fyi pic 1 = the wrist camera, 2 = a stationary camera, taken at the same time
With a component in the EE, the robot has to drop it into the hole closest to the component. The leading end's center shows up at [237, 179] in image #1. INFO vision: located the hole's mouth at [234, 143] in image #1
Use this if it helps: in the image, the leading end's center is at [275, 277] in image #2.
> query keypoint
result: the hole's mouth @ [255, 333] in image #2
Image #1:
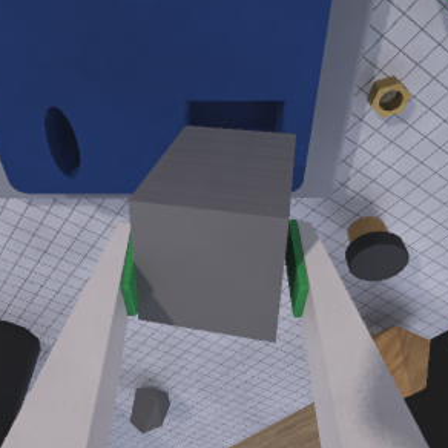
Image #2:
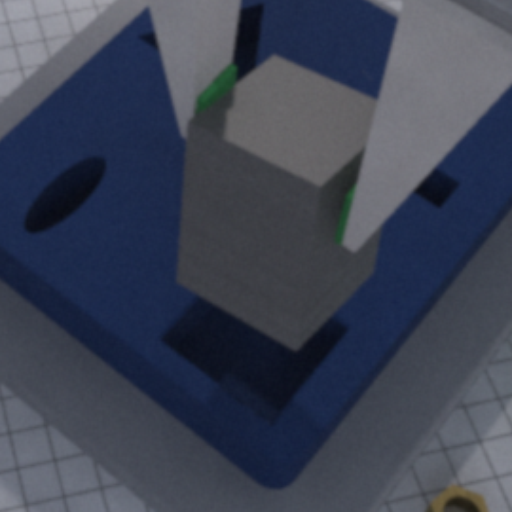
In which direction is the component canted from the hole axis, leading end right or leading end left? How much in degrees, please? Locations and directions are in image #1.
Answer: 10 degrees right
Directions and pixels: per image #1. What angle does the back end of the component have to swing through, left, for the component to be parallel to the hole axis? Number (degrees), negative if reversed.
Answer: -10
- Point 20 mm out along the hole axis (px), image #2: [263, 300]
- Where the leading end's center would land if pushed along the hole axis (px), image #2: [262, 325]
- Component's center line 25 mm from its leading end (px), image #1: [226, 212]
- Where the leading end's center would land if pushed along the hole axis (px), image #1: [234, 137]
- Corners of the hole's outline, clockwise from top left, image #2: [240, 250], [349, 327], [270, 422], [160, 338]
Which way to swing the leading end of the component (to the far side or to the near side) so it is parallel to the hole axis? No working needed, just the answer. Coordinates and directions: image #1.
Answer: Near side
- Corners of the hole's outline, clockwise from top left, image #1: [185, 102], [285, 102], [276, 180], [189, 180]
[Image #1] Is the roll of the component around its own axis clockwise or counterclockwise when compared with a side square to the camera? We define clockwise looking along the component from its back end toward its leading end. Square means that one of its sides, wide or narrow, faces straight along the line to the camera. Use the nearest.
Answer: Counterclockwise
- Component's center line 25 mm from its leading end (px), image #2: [283, 211]
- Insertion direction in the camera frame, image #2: [0.02, 0.61, 0.79]
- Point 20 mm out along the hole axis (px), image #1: [235, 171]
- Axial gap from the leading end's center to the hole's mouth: 29.3 mm
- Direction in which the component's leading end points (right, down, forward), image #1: [0.21, -0.44, 0.87]
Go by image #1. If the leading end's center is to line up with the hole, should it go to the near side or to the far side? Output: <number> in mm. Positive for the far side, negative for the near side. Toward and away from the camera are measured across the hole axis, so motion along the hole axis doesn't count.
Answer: 3.3
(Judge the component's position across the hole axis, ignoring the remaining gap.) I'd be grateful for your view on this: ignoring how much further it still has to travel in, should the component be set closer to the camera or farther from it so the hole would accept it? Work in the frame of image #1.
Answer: farther
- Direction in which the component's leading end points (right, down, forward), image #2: [0.02, 0.81, 0.59]
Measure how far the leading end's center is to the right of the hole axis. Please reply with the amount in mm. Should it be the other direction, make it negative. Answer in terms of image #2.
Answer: 1.4
